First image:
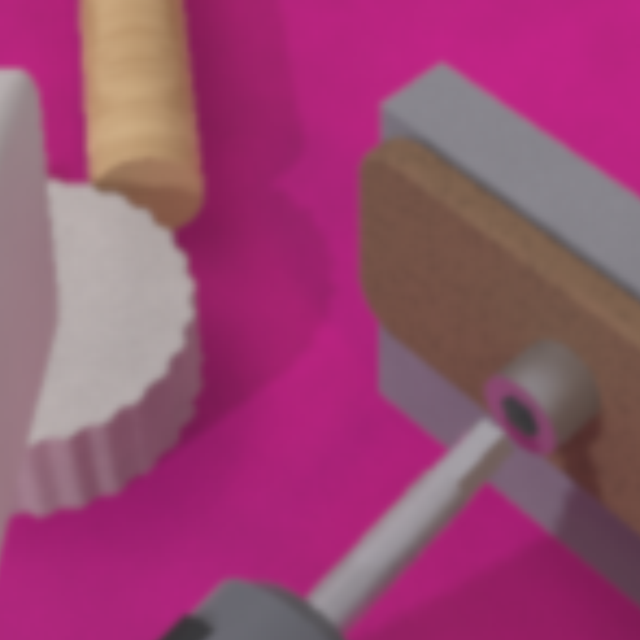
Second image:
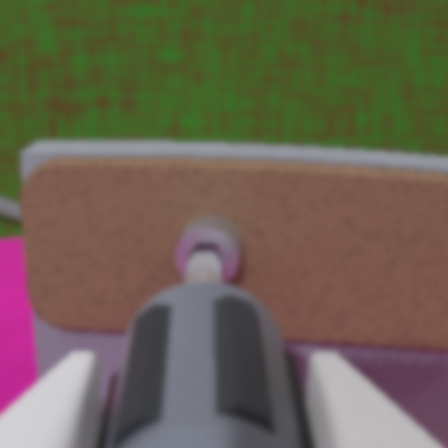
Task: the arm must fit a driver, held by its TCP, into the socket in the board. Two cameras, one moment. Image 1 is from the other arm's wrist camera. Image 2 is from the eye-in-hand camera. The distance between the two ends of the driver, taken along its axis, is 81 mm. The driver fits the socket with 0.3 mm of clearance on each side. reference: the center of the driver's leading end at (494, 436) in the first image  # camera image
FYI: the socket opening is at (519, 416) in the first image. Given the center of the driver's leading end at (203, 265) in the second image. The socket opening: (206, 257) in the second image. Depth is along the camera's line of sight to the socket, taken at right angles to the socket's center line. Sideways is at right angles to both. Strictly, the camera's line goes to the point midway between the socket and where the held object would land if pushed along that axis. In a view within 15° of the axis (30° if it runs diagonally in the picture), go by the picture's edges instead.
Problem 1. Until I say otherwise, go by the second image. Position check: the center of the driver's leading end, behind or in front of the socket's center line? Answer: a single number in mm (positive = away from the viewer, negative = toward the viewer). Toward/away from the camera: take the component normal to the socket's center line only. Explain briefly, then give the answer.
The second image: leading end at (203, 265), socket at (206, 257)
The first image: leading end at (494, 436), socket at (519, 416)
Let g be the gap along the axis, d the offset away from the second image's camera, and s the offset to the right in the second image
s ≈ 0.0 mm
In the second image it looks 1.5 mm out along the axis: 0.33 g + 0.94 d = 1.5
In the first image it looks 3.9 mm out along the axis: 0.88 g + 0.47 d - 0.05 s = 3.9
Solving: g = 4.4 mm, d = 0.0 mm
Answer: 0.0
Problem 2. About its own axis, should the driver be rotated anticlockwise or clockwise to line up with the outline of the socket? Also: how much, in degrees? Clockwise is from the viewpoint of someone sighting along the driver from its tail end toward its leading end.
0°
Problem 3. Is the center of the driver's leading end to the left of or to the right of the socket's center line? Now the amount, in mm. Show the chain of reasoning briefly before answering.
Leading end at (203, 265), socket at (206, 257)
Gap along the axis ≈ 4.5 mm
Pushed straight in, it lands at (206, 257)
Its miss has a component of 0.0 px to the left
Scale that way ≈ 5.4 px/mm
Offset = 0.0 / 5.4 = 0.0 mm
Answer: 0.0 mm
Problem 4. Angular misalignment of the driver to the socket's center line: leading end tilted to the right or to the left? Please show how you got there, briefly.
Leading end at (203, 265)
50 mm back along its center line: (203, 393)
If it were straight, that would be at (157, 389)
The difference has a component of 44.5 px to the right
At about 7.75 px/mm, that's 44.5 / 7.75 = 5.7 mm
Its tail end leans asin(5.7 / 50) = 7° that way, so its leading end points to the left
Answer: left
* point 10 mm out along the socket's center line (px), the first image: (463, 462)
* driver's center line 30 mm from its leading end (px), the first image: (339, 601)
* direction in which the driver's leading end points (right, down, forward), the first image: [0.63, -0.60, 0.49]
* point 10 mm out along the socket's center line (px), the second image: (200, 275)
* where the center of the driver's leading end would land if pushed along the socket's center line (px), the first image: (519, 416)
